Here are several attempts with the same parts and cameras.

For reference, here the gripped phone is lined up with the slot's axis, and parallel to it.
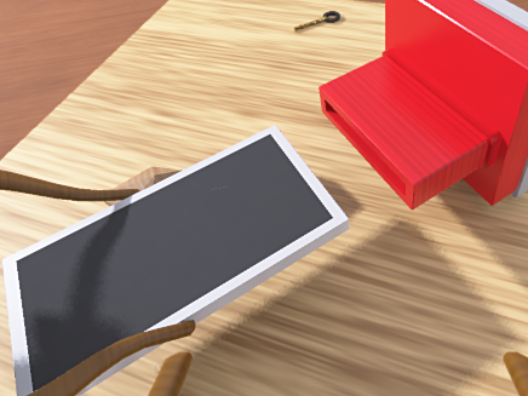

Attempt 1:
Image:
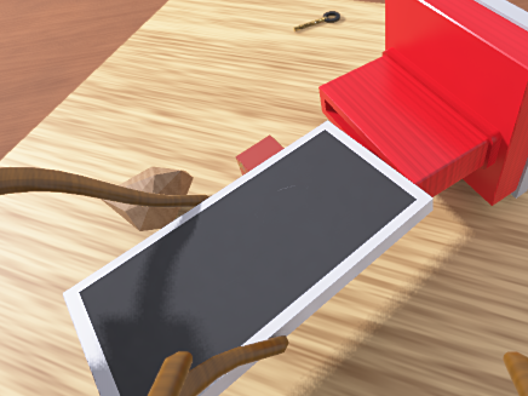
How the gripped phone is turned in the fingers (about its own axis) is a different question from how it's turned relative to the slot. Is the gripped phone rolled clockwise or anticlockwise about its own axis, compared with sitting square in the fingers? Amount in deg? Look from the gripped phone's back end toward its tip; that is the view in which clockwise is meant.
0°
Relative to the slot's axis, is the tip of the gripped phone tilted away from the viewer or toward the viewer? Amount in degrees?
away, 5°
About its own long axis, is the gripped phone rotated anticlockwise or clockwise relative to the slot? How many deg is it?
anticlockwise, 5°
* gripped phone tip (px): (376, 160)

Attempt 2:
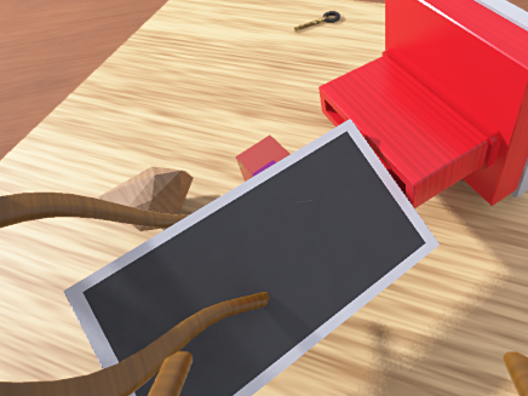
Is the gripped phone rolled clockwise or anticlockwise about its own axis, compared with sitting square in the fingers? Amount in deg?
clockwise, 27°
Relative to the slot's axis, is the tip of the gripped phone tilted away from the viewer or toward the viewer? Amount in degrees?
away, 2°
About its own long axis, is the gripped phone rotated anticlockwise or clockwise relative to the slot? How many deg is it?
clockwise, 27°
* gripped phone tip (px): (391, 181)
